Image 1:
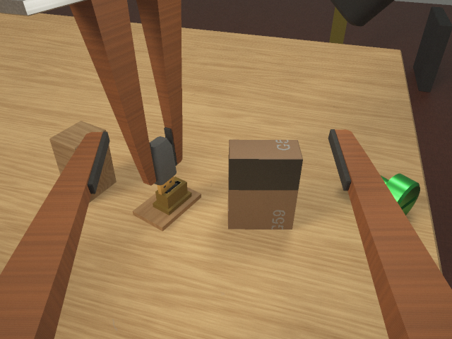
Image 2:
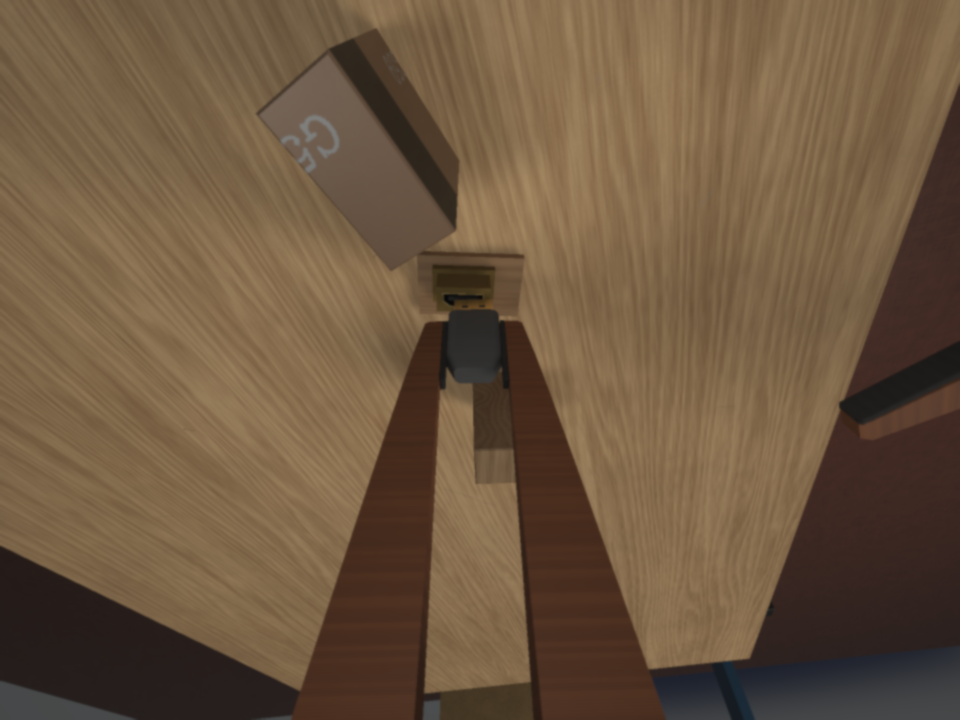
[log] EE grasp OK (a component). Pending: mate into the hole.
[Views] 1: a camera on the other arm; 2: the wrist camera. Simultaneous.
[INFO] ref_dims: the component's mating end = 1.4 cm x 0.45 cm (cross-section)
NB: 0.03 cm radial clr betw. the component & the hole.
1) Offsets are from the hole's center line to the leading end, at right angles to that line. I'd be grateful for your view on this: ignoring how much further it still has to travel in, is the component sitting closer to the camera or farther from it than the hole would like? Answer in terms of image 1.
closer
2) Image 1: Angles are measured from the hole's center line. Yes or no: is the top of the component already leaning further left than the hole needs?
yes
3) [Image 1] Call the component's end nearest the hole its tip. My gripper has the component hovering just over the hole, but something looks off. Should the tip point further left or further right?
Further left.
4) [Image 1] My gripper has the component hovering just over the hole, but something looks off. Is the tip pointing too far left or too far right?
Too far right.
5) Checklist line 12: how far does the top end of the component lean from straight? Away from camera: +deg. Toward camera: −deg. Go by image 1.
4°
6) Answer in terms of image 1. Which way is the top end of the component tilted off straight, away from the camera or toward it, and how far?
Away from the camera, 4 degrees
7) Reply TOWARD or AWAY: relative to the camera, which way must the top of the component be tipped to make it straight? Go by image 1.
TOWARD
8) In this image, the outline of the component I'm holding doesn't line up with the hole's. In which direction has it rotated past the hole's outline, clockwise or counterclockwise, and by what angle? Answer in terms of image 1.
Counterclockwise, 3°.
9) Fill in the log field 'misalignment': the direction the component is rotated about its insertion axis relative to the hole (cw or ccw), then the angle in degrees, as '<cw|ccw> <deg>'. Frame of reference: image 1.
ccw 3
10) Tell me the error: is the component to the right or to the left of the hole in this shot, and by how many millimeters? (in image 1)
To the left, 4 millimeters
